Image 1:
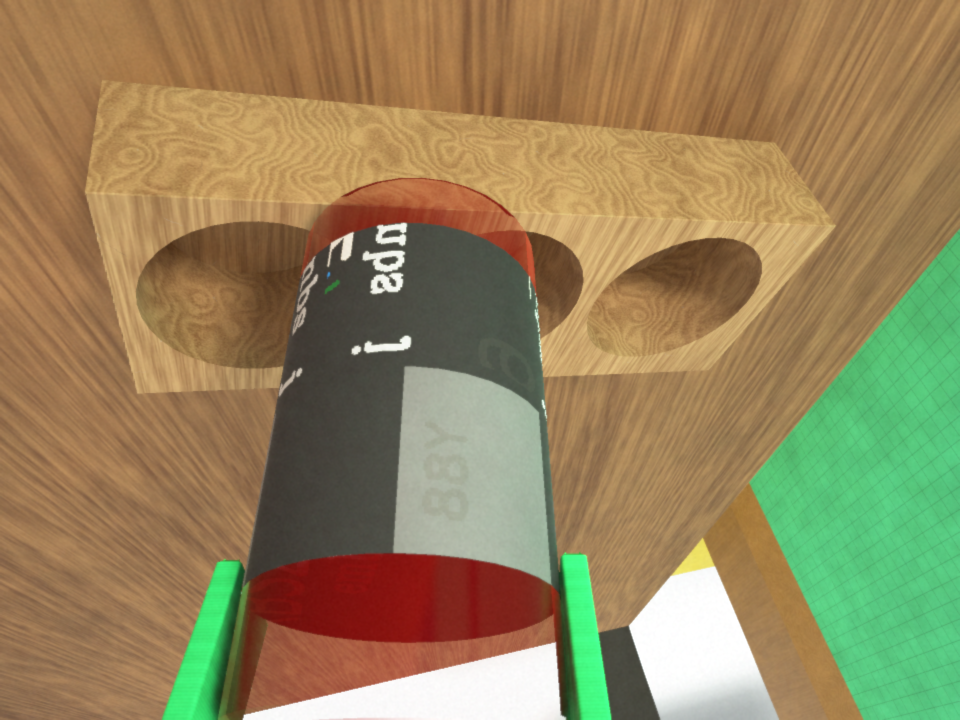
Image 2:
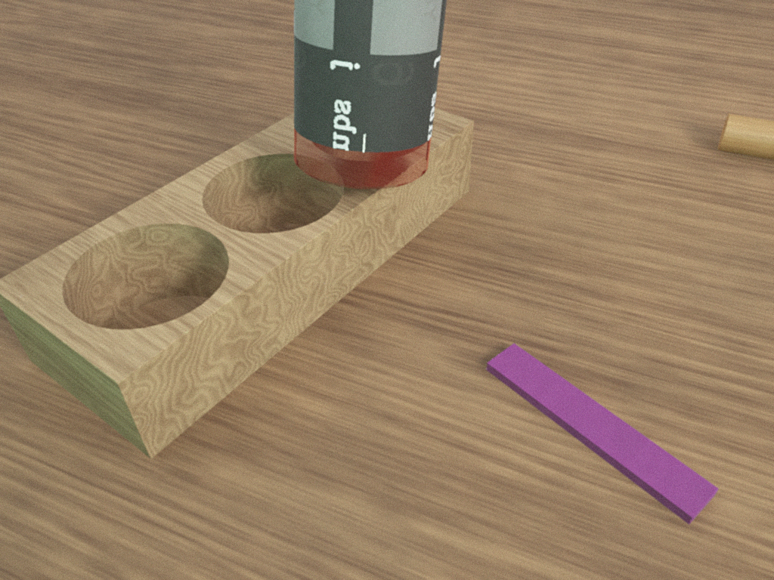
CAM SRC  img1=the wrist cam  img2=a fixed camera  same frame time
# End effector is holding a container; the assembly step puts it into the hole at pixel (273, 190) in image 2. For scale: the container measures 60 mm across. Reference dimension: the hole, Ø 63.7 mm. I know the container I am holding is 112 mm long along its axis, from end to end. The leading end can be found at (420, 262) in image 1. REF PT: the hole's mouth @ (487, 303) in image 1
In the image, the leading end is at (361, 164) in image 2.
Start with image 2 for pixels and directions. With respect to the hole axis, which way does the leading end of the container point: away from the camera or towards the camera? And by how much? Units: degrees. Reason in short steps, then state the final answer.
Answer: If it were straight, the container would be seen about 58° from end-on
It's seen about 69° from end-on
Its back end leans 69 - 58 = 11° away from the camera, so its leading end points towards the camera
Final answer: towards, 11°

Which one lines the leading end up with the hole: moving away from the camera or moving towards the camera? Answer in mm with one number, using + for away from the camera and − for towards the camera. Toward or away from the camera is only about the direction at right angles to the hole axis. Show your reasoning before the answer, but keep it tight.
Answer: Image 2: leading end at (361, 164), hole at (273, 190)
Image 1: leading end at (420, 262), hole at (487, 303)
Let g be the gap along the axis, d the offset away from image 2's camera, and s the offset to the right in image 2
s ≈ 40.3 mm
In image 2 it looks 6.5 mm out along the axis: 0.84 g + 0.55 d - 0.04 s = 6.5
In image 1 it looks -14.0 mm across the axis (right is positive): -0.94 d - 0.33 s = -14.0
Solving: g = 9.2 mm, d = 0.7 mm
Final answer: -0.7

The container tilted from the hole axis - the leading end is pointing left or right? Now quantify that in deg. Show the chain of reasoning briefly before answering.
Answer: Leading end at (361, 164)
50 mm back along its center line: (367, 49)
If it were straight, that would be at (355, 56)
The difference has a component of 14.4 px right
At about 2.46 px/mm, that's 14.4 / 2.46 = 5.9 mm
Its back end leans asin(5.9 / 50) = 7° that way, so its leading end points left
Final answer: left, 7°
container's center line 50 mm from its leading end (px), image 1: (412, 424)
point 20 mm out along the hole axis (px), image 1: (502, 353)
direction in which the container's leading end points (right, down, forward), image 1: [-0.01, -0.82, 0.57]
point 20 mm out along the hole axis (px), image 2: (267, 151)
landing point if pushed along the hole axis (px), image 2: (361, 181)
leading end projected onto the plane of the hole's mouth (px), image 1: (415, 237)

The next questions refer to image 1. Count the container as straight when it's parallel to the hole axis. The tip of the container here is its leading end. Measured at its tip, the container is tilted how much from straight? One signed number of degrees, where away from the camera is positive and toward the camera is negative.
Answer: +3°

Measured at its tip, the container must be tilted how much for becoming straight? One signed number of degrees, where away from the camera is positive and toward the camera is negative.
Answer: -3°
